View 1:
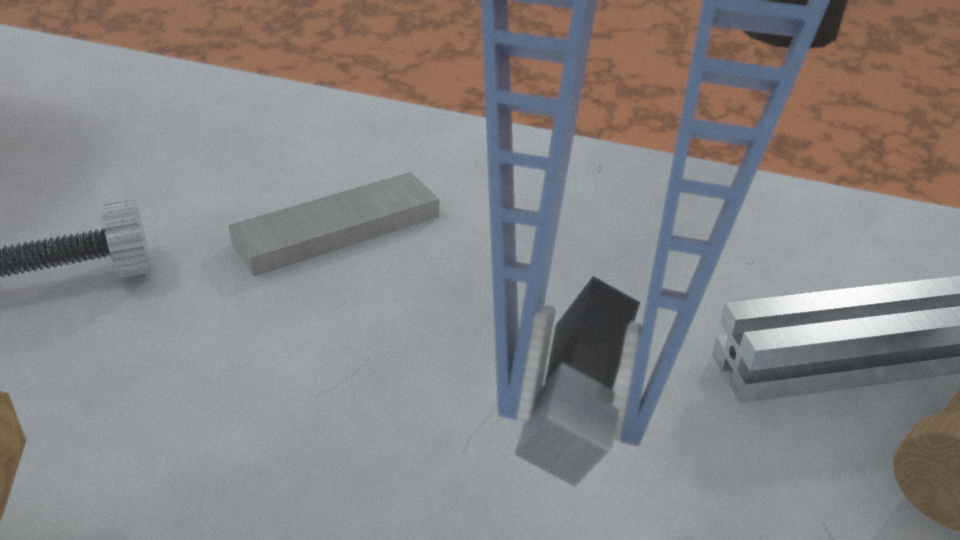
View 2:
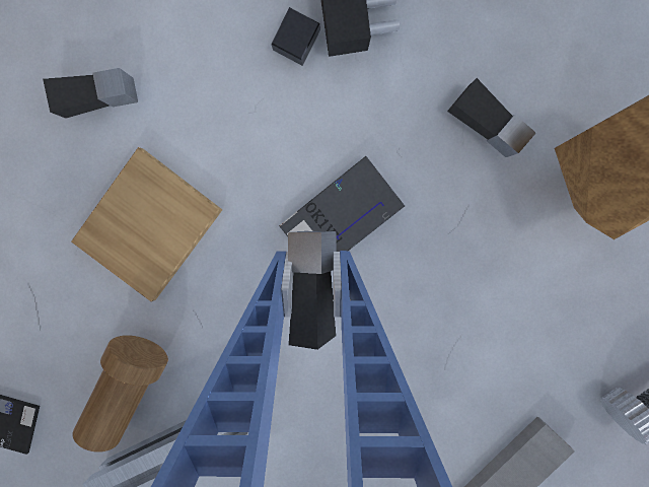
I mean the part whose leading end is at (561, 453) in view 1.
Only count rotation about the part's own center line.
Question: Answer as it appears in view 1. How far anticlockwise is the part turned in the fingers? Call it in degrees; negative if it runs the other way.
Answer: -24
